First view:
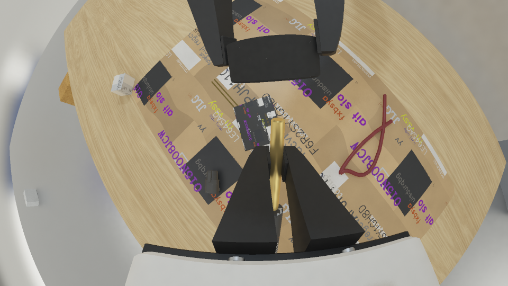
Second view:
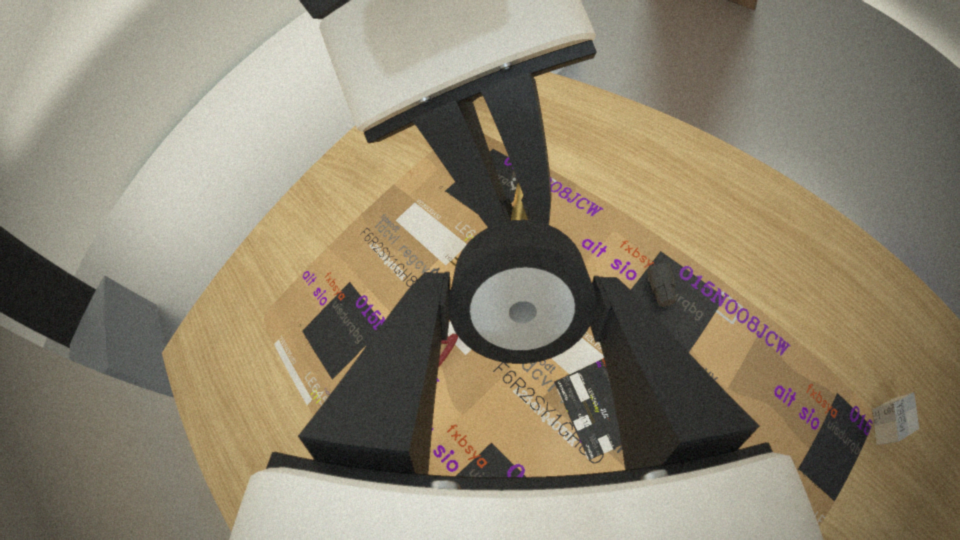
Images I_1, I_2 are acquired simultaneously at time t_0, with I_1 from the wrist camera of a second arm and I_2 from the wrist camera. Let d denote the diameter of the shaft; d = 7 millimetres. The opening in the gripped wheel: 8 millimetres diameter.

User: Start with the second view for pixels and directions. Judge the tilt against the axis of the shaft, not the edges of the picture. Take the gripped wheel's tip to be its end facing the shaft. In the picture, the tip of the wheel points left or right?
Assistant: left
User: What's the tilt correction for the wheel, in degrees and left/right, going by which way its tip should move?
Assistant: 6° right
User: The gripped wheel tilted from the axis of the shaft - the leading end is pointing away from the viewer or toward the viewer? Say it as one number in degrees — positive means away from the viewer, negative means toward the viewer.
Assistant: 3
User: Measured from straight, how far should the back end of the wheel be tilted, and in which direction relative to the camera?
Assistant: 3°, away from the camera
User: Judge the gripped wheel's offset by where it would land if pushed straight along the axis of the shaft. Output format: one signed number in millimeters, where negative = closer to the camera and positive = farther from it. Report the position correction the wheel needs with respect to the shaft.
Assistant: -1.9
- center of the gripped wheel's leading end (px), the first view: x=275, y=77
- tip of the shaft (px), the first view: x=278, y=119
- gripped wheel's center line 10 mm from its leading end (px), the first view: x=273, y=56
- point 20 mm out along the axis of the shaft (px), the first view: x=279, y=78
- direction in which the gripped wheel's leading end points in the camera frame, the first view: [0.11, 0.92, 0.39]
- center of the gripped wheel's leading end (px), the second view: x=520, y=279
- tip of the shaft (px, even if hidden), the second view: x=516, y=242
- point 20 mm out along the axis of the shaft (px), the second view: x=512, y=273
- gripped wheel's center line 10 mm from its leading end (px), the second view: x=521, y=297
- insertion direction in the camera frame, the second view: [0.15, -0.56, 0.82]
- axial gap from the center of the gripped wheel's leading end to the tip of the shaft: 20.0 mm
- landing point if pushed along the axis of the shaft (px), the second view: x=523, y=247
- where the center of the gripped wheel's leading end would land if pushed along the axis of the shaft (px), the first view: x=274, y=117
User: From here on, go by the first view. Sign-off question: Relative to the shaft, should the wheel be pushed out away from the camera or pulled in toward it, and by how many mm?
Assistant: In toward the camera, 2.7 mm
